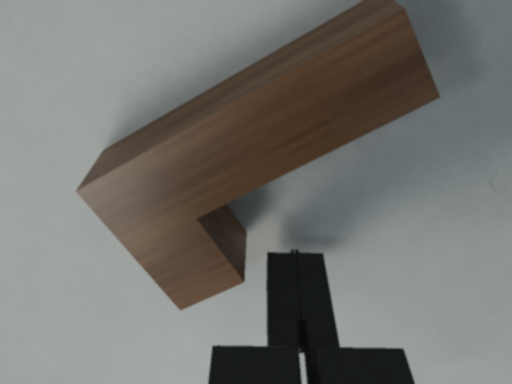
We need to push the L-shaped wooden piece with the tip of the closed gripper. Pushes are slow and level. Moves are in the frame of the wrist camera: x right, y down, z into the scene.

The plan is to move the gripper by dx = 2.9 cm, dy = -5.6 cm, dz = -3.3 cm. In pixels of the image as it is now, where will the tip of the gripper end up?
(447, 16)

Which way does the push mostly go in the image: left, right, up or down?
up

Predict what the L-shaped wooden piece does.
It slides, and turns counterclockwise by about 15° (seen from above).
